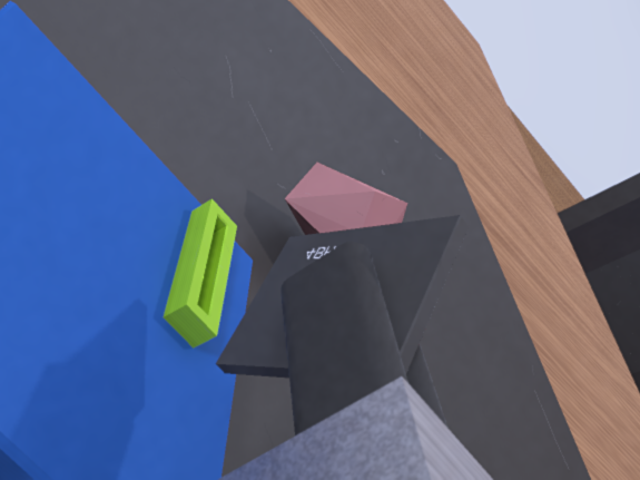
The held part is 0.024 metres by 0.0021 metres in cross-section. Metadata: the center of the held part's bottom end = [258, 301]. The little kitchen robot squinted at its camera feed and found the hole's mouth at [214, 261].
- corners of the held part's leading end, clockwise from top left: [288, 237], [296, 246], [223, 373], [214, 363]
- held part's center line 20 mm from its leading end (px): [357, 297]
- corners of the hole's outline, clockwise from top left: [218, 214], [227, 224], [209, 315], [198, 304]
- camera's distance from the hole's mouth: 14.7 cm
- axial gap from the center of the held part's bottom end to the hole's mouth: 11 mm
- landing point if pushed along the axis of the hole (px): [200, 332]
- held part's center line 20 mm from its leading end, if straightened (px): [370, 242]
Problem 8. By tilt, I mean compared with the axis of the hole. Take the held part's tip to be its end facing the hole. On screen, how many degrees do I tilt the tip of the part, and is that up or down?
15°, down
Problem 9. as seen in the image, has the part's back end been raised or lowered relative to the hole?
it's been lowered.
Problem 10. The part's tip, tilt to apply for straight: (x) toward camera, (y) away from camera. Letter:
x
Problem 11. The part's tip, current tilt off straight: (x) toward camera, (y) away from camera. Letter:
y
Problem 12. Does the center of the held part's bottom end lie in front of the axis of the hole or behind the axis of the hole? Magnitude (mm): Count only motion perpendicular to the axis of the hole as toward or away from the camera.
in front, 15 mm
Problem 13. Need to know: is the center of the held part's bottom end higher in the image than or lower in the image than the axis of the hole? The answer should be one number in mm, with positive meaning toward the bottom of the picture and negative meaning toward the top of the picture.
9
